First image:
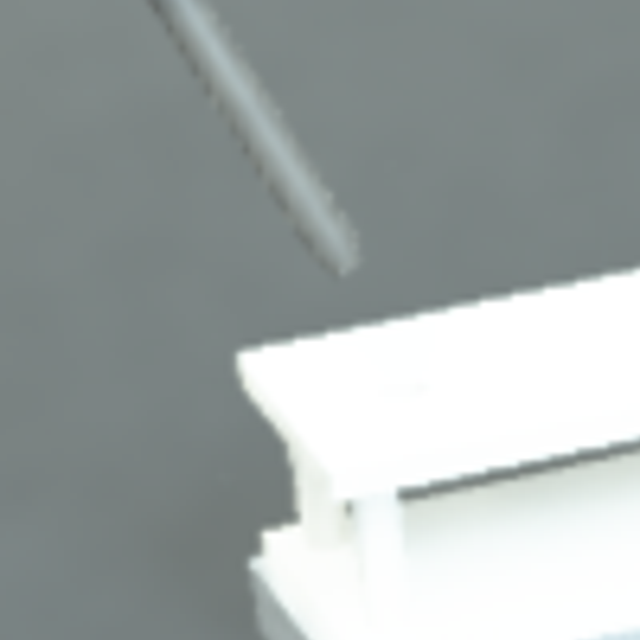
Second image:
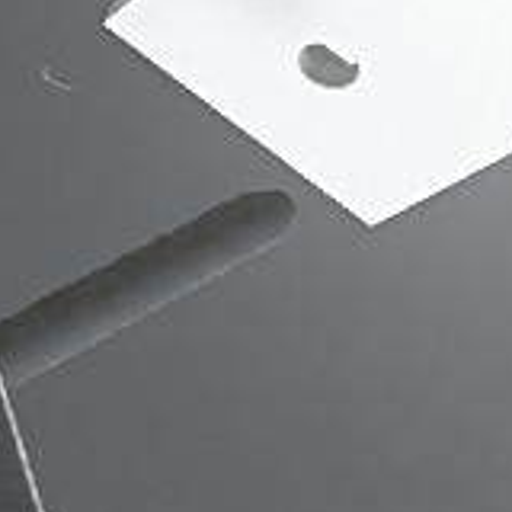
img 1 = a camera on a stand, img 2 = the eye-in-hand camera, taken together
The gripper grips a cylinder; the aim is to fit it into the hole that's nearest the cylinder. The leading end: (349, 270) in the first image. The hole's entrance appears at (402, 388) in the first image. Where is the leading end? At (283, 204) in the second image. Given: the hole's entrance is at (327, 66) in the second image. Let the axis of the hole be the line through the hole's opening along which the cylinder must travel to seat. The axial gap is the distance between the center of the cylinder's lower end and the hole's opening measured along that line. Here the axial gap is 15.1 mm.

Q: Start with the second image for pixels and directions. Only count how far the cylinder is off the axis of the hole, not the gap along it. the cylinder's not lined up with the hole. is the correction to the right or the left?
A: to the right
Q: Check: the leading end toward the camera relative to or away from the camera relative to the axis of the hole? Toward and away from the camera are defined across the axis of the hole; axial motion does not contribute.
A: away
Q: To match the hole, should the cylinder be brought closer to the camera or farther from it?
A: Closer
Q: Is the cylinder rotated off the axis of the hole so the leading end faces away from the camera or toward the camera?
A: toward
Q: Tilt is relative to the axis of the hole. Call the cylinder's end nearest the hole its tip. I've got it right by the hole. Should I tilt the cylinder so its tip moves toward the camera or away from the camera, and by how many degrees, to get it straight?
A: Tip away from the camera, 3°
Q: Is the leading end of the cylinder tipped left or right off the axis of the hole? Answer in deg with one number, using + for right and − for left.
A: 34
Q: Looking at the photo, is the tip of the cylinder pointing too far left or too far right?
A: It's pointing too far right.
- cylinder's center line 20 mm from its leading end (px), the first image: (243, 103)
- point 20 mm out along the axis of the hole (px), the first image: (381, 211)
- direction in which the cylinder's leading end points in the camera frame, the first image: [0.52, 0.83, 0.19]
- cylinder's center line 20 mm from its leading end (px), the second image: (112, 296)
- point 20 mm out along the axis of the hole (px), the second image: (292, 206)
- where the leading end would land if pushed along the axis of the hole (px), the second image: (310, 100)
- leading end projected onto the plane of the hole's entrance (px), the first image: (366, 404)
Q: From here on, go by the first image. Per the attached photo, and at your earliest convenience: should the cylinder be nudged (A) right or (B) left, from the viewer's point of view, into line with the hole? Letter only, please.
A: A
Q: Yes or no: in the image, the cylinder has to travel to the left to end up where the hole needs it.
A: No
